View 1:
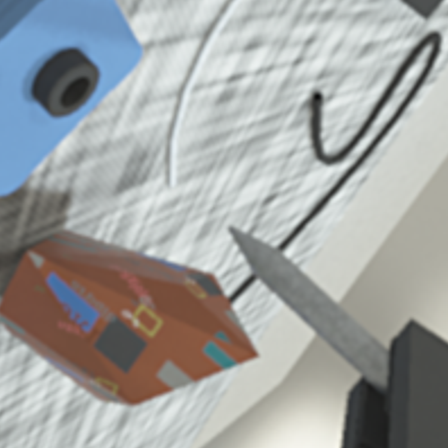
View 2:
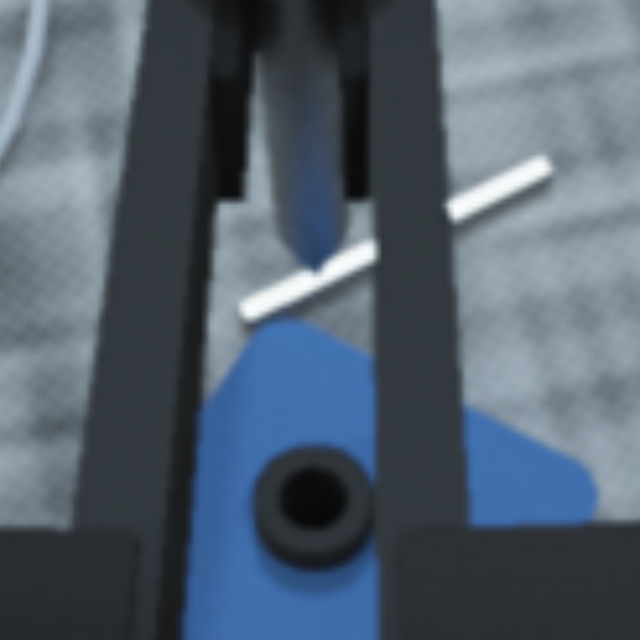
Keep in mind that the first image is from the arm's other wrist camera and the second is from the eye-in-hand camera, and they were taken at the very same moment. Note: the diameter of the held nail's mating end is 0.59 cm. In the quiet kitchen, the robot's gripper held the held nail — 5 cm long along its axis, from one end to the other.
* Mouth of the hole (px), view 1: x=75, y=92
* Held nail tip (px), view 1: x=229, y=227
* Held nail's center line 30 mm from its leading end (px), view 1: x=363, y=351
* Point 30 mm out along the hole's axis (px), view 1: x=190, y=204
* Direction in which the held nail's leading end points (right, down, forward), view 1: [-0.74, -0.67, 0.08]
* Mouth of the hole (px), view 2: x=313, y=498
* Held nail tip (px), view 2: x=316, y=274
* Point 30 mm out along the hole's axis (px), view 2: x=300, y=373
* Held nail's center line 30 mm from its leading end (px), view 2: x=301, y=78
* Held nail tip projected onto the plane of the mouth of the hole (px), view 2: x=328, y=436
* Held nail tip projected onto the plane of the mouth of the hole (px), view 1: x=95, y=98

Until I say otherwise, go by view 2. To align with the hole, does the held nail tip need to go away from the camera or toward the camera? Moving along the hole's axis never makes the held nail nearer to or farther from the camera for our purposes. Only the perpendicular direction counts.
Toward

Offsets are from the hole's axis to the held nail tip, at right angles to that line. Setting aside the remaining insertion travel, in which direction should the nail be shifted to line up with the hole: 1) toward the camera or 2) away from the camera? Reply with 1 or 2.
1

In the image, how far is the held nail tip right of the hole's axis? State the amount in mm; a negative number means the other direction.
2

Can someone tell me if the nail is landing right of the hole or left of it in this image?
It's landing right of it.
